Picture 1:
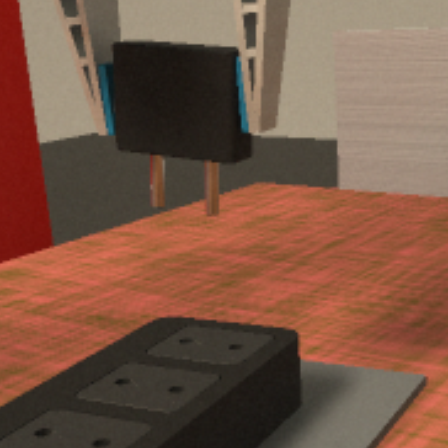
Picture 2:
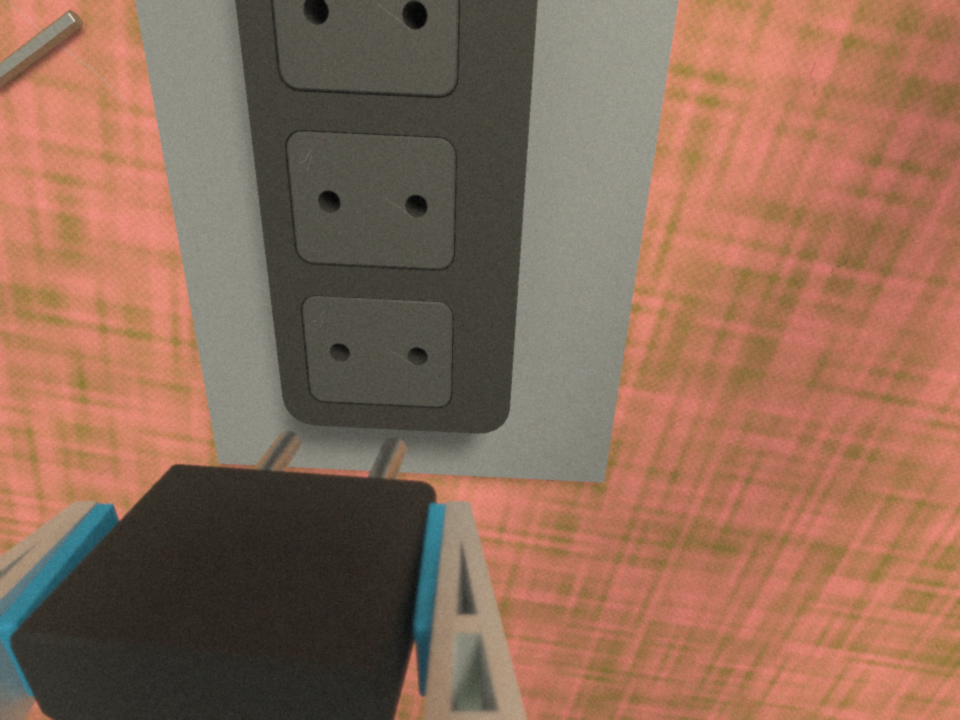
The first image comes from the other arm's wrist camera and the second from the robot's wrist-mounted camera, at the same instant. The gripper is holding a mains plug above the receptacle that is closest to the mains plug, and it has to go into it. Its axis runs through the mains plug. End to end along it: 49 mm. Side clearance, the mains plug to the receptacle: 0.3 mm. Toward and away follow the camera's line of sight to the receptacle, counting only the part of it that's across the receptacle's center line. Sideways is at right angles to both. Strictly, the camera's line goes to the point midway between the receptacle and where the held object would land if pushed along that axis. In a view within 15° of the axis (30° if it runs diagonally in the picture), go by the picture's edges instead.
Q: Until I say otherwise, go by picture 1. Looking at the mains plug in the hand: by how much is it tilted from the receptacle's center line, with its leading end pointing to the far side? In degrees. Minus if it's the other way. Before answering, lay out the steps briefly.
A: If it were straight, the mains plug would be seen about 78° from end-on
It's seen about 76° from end-on
Its back end leans 78 - 76 = 2° to the near side, so its leading end points to the far side
Answer: 2

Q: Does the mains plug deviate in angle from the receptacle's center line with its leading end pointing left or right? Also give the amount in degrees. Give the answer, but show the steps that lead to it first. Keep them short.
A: Leading end at (185, 210)
30 mm back along its center line: (183, 112)
If it were straight, that would be at (175, 112)
The difference has a component of 7.6 px right
At about 3.37 px/mm, that's 7.6 / 3.37 = 2.3 mm
Its back end leans asin(2.3 / 30) = 4° that way, so its leading end points left
Answer: left, 4°

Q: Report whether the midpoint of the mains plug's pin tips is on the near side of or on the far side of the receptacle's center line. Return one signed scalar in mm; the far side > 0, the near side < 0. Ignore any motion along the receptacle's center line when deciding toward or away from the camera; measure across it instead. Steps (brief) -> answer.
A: Picture 1: leading end at (185, 210), receptacle at (210, 343)
Picture 2: leading end at (342, 443), receptacle at (378, 354)
Let g be the gap along the axis, d the offset away from picture 1's camera, and s the offset to the right in picture 1
s ≈ -4.4 mm
In picture 1 it looks 41.9 mm out along the axis: 0.94 g + 0.34 d = 41.9
In picture 2 it looks 0.1 mm across the axis (right is positive): 0.81 d - 0.59 s = 0.1
Solving: g = 45.7 mm, d = -3.1 mm
Answer: -3.1

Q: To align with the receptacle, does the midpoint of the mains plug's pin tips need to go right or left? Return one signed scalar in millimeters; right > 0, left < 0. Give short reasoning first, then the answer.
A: Leading end at (185, 210), receptacle at (210, 343)
Gap along the axis ≈ 45.8 mm
Pushed straight in, it lands at (197, 348)
Its miss has a component of 13.5 px left
Scale that way ≈ 3.06 px/mm
Offset = 13.5 / 3.06 = 4.4 mm
Answer: 4.4

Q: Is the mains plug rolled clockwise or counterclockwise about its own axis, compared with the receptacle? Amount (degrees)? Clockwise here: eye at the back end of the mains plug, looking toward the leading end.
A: counterclockwise, 2°
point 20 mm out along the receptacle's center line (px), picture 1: (205, 286)
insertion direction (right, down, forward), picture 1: [0.04, 0.94, 0.33]
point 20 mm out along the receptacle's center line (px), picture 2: (362, 394)
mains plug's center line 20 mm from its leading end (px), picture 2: (299, 518)
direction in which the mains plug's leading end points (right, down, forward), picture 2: [0.11, -0.44, 0.89]
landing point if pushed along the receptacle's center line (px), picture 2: (386, 336)

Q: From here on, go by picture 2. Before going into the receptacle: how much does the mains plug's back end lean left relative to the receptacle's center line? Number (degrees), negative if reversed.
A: 5

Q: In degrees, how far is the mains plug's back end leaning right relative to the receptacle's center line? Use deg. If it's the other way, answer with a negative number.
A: -5

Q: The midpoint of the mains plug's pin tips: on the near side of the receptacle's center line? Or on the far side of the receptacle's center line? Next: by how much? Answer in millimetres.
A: near side, 5.4 mm

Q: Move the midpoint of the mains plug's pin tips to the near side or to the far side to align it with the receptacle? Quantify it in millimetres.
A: far side, 5.4 mm
